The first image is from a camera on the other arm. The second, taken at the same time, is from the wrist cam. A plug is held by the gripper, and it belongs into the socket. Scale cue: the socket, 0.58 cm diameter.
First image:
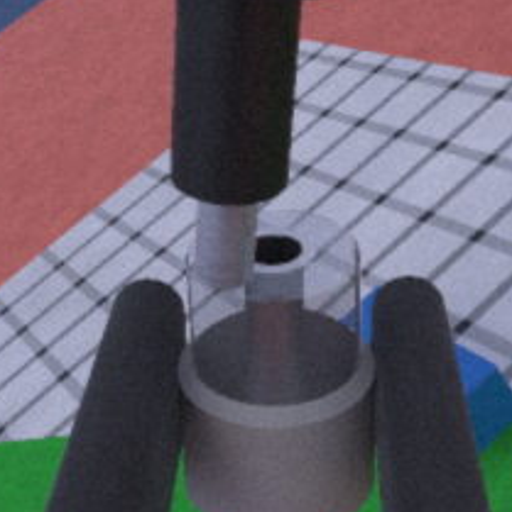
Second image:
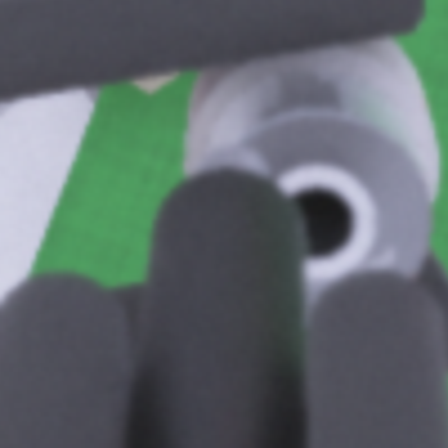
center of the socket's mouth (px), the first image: (272, 250)
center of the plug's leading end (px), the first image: (223, 278)
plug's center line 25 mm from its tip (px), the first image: (237, 31)
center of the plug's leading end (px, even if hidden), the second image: (231, 176)
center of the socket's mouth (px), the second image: (316, 222)
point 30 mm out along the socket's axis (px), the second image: (331, 378)
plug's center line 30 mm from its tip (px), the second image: (220, 366)
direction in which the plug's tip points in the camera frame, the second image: [0.00, -0.27, 0.96]
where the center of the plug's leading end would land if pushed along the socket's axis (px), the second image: (231, 175)
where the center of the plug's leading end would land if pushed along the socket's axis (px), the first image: (223, 281)
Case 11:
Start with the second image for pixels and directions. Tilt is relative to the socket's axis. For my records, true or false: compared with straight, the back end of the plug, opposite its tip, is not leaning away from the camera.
False
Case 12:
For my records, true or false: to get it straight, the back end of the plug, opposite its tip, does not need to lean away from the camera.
True
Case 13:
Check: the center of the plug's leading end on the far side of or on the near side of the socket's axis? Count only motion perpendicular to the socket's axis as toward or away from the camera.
near side
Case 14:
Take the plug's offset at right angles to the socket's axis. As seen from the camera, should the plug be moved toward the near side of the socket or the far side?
far
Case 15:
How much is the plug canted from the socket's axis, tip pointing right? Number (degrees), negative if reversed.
1
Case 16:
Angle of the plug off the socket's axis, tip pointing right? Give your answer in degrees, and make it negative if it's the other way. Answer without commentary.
1
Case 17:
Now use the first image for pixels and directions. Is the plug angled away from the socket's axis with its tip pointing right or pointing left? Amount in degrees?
left, 5 degrees
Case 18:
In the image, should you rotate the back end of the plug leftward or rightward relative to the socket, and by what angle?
Leftward, 5°
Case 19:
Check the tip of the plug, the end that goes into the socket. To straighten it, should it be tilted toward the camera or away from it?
Toward the camera
